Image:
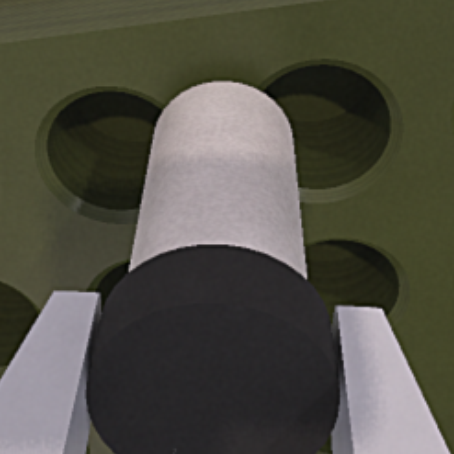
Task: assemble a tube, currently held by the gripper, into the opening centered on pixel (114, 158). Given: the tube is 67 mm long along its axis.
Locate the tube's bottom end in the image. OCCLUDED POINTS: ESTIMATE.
[223, 143]
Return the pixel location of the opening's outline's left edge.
[45, 146]
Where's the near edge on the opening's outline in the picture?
[122, 97]
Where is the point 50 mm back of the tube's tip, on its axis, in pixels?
[216, 315]
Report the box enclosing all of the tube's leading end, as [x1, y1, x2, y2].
[160, 85, 285, 196]
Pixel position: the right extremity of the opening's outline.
[183, 170]
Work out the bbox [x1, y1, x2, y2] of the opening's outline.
[45, 96, 183, 215]
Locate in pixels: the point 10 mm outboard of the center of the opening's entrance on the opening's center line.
[107, 186]
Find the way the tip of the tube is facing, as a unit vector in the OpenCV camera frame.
[0.03, -0.53, 0.84]
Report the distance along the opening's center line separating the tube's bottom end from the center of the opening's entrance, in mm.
3.6 mm
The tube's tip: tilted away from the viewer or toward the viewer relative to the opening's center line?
Away
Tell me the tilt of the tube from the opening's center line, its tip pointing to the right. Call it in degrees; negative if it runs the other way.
0
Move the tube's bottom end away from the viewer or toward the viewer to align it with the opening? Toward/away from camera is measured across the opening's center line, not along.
Away
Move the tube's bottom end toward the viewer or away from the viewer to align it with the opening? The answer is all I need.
Away
